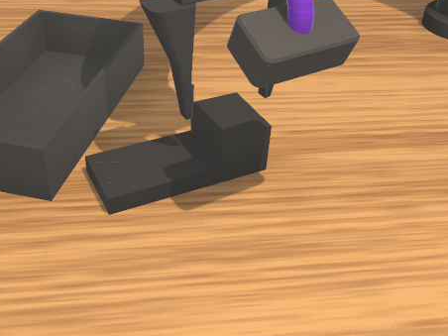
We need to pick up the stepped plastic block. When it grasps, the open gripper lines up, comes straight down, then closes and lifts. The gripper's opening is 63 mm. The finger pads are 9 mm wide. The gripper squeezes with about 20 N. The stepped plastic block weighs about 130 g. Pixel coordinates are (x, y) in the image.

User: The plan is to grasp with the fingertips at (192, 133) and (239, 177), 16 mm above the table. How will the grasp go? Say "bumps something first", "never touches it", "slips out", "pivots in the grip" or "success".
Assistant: bumps something first
